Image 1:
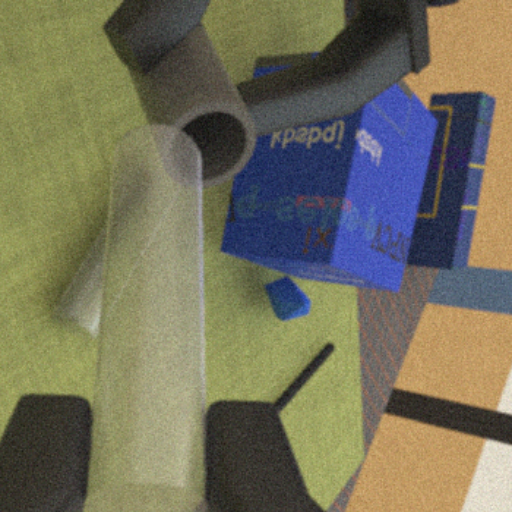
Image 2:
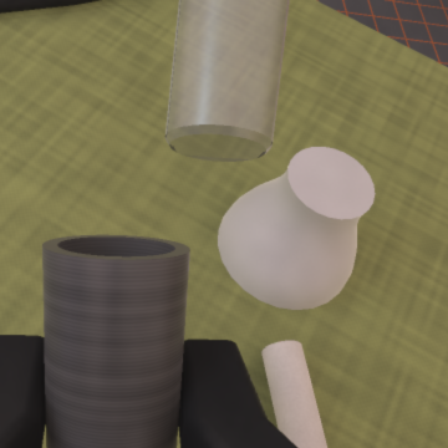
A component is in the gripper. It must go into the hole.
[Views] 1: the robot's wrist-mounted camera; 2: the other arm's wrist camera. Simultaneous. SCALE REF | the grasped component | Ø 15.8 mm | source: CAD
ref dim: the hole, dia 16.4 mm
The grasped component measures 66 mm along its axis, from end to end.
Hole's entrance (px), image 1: (209, 147)
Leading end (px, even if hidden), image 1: (157, 158)
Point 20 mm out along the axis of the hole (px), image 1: (237, 212)
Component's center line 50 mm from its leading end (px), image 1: (149, 396)
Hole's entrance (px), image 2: (116, 245)
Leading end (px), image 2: (217, 148)
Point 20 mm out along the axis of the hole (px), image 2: (120, 89)
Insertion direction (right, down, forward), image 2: [-0.04, 0.95, 0.32]
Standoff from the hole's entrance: 13.3 mm
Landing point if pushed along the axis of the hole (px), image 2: (210, 239)
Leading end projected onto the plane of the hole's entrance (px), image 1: (141, 115)
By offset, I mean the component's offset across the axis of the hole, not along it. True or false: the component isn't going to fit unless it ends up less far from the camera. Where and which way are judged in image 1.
False
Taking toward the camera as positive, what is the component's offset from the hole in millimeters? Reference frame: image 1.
13.8 mm
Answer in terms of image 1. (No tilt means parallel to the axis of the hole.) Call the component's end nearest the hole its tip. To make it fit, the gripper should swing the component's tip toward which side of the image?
Left
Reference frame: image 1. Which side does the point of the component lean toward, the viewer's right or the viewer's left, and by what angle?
The viewer's right, 14.5°
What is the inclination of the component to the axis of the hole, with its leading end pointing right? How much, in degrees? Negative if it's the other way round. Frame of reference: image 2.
-3.0
